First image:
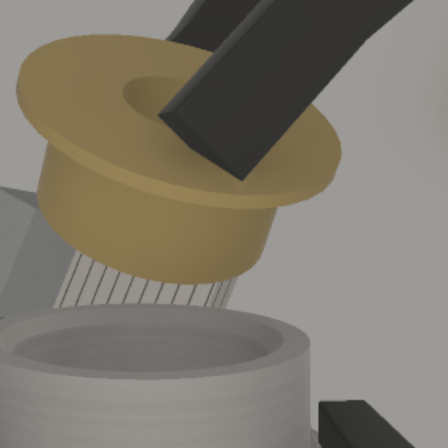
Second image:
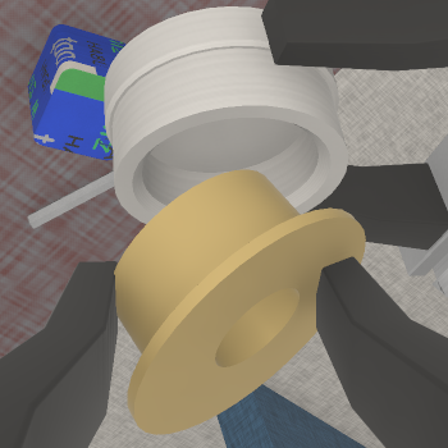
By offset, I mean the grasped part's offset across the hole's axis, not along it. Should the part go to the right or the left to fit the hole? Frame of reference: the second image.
It should go to the right.

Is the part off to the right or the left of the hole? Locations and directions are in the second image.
It's off to the left.

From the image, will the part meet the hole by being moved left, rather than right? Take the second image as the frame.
No

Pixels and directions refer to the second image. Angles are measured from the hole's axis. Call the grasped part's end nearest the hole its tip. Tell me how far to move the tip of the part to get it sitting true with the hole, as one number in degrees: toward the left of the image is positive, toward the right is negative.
-29°

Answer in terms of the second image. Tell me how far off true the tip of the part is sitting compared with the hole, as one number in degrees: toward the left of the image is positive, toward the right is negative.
29°

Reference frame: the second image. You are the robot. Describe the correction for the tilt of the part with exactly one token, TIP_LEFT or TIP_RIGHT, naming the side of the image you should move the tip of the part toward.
TIP_RIGHT

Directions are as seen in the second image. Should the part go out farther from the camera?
Yes

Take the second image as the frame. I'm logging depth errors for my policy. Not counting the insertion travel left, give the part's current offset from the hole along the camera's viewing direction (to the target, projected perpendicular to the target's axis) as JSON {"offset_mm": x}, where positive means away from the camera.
{"offset_mm": -6}

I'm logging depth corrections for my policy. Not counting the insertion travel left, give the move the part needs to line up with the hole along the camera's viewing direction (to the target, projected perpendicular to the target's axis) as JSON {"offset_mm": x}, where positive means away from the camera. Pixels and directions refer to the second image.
{"offset_mm": 6}

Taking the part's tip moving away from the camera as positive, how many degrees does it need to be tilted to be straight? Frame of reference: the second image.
-2°

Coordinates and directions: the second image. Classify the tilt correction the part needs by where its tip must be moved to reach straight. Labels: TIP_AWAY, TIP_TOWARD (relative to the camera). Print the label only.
TIP_TOWARD

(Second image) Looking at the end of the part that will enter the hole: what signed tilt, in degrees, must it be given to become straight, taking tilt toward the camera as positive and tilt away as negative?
2°
